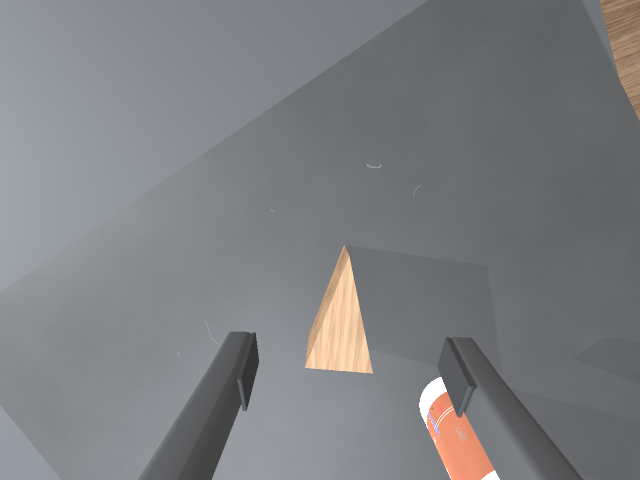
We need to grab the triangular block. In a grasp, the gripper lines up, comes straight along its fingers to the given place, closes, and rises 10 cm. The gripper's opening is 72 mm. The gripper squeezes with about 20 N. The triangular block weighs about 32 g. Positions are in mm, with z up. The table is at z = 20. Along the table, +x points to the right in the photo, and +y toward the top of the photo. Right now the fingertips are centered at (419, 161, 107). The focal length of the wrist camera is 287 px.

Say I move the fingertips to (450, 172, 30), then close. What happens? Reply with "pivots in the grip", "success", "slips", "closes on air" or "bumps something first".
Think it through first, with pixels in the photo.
Open fingertips: (333, 274) and (444, 276)
Their height above the table: 10 mm
Way in: a finger hits the triangular block at (322, 322).
Answer: bumps something first

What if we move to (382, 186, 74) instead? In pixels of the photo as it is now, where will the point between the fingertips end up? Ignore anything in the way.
(269, 269)

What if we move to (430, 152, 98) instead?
(373, 360)

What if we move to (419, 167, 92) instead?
(346, 319)

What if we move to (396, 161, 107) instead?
(291, 349)

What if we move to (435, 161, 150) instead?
(433, 441)

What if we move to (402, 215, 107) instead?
(305, 211)

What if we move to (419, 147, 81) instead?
(344, 350)
